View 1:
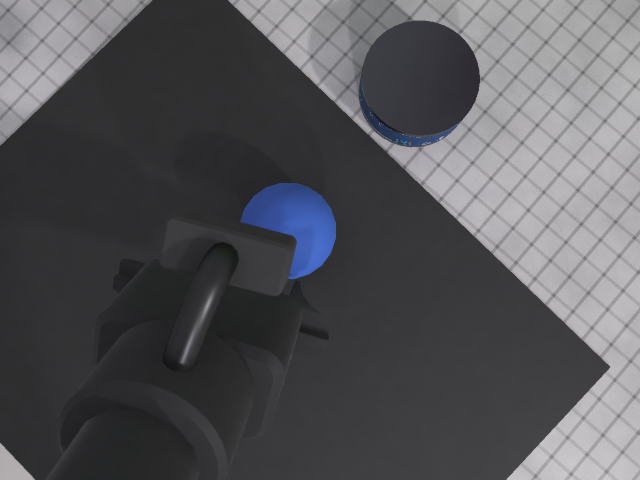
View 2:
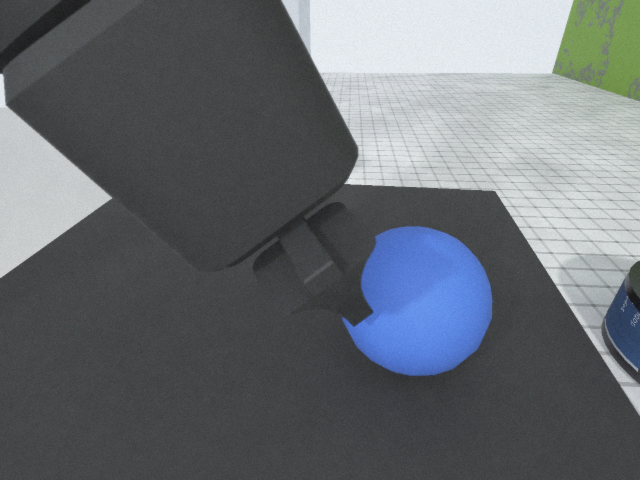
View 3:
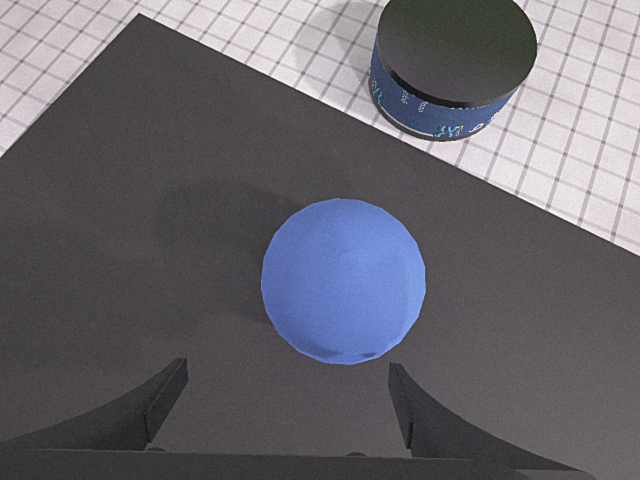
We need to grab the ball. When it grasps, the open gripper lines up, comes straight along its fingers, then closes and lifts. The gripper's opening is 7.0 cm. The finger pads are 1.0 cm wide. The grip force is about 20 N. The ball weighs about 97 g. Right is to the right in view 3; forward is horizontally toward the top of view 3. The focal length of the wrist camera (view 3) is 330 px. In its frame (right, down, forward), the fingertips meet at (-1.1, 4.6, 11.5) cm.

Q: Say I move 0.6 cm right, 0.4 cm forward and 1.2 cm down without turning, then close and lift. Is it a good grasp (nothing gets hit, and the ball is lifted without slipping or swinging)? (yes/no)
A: no

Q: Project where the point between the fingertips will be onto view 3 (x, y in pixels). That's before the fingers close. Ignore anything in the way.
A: (305, 357)

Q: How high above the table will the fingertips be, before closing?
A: 3.7 cm
